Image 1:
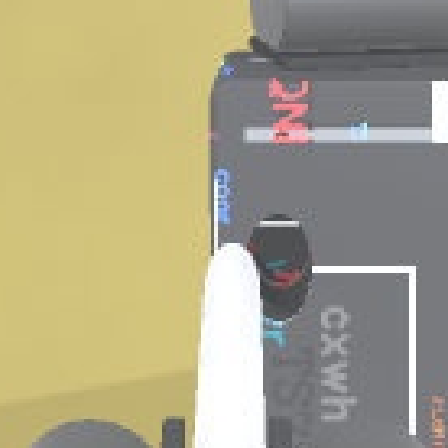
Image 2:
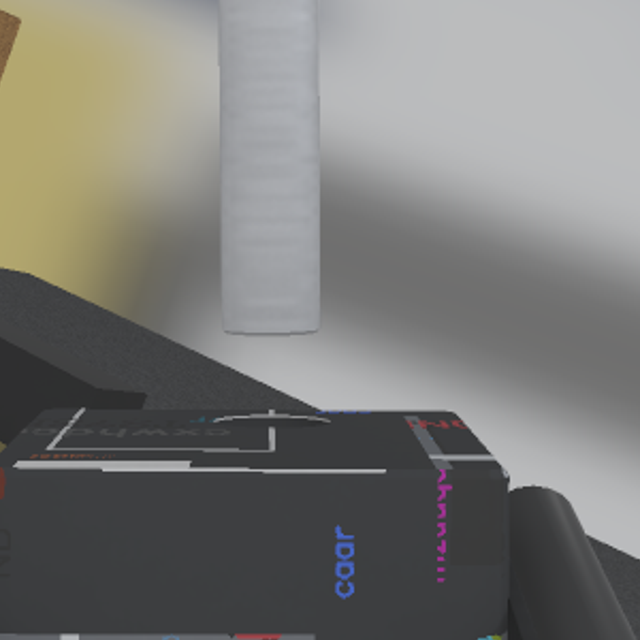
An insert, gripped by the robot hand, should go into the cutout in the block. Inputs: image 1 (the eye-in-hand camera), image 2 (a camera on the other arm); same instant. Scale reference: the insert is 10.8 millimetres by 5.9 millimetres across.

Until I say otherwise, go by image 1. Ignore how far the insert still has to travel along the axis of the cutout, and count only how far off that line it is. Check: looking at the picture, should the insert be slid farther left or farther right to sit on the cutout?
Farther right
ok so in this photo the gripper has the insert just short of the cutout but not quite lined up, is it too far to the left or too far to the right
too far to the left
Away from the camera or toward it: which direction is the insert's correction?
Toward the camera.
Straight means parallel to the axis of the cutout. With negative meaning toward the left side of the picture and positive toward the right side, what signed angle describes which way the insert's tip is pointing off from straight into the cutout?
-2°
